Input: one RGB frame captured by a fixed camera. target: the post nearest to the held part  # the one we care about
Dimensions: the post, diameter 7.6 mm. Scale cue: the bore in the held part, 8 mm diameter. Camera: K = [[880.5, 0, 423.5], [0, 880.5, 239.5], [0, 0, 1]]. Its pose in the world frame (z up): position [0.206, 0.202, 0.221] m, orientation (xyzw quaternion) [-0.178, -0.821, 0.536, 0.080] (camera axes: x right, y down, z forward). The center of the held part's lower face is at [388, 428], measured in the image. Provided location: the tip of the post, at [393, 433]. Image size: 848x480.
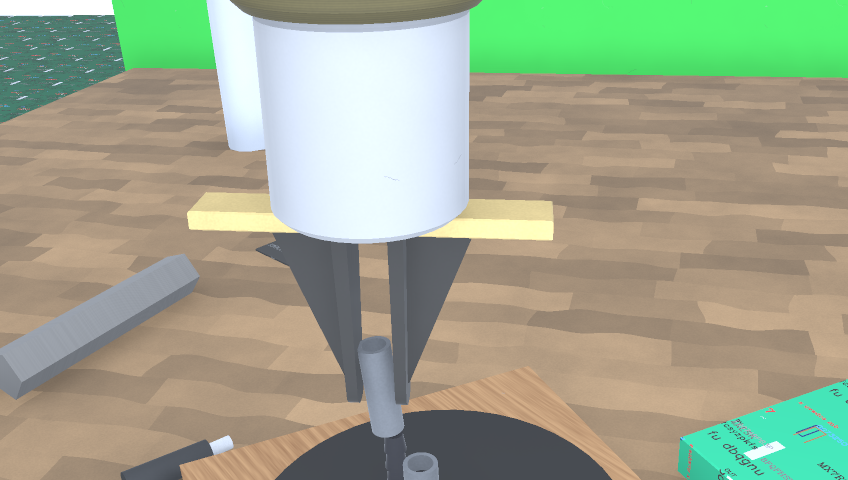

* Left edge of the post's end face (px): [384, 434]
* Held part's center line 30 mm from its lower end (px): [374, 349]
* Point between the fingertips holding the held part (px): [379, 400]
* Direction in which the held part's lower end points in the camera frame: [0.13, 0.91, 0.41]
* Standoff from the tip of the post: 2.0 mm
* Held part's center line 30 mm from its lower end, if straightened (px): [381, 349]
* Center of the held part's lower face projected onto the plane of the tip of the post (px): [388, 433]

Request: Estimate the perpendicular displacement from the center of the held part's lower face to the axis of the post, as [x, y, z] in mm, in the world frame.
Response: [-1.5, 0.8, 0.0]

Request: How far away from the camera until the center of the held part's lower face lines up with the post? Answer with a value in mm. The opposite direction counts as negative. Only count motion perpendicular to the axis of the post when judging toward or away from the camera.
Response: -0.4

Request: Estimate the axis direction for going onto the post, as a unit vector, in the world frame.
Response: [0.00, 0.00, -1.00]

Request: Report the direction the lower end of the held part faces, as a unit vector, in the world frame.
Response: [-0.06, 0.03, -1.00]

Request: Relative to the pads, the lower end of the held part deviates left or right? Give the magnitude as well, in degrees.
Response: Right, 6°

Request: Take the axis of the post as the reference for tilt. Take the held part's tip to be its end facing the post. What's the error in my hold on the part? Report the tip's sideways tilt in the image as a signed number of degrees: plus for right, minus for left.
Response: 4°

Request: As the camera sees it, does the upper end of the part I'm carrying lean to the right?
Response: No
